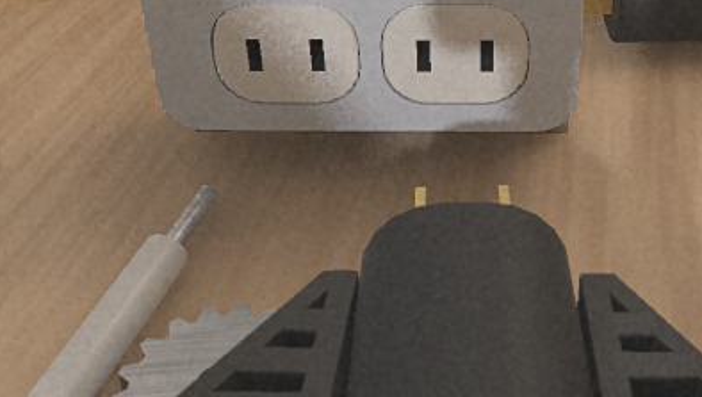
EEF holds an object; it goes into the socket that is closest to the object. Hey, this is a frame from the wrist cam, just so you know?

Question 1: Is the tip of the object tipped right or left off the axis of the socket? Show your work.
Tip at (461, 200)
30 mm back along its center line: (467, 356)
If it were straight, that would be at (457, 363)
The difference has a component of 10.2 px right
At about 7.99 px/mm, that's 10.2 / 7.99 = 1.3 mm
Its back end leans asin(1.3 / 30) = 2° that way, so its tip points left
Answer: Left
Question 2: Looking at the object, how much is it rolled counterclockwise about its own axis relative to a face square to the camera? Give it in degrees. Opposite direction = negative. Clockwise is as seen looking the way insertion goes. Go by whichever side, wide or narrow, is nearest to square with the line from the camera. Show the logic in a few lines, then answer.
Across its tip, its midline runs from (416, 201) to (507, 200)
Square to the camera, that would run from (416, 202) to (507, 199)
So it's rolled about 2° clockwise
Answer: -2
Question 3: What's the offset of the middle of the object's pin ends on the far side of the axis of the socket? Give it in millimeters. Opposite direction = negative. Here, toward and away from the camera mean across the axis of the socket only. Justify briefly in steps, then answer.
Tip at (461, 200), socket at (455, 56)
Gap along the axis ≈ 44.4 mm
Pushed straight in, it lands at (466, 49)
Its miss has a component of 6.5 px closer to the camera
Scale that way ≈ 4.25 px/mm
Offset = 6.5 / 4.25 = 1.5 mm
Answer: -1.5
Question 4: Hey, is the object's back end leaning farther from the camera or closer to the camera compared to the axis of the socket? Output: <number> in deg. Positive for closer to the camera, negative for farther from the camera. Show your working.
If it were straight, the object would be seen about 41° from end-on
It's seen about 39° from end-on
Its back end leans 41 - 39 = 2° closer to the camera, so its tip points farther from the camera
Answer: 2
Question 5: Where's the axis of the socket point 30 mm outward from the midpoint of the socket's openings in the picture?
(450, 150)
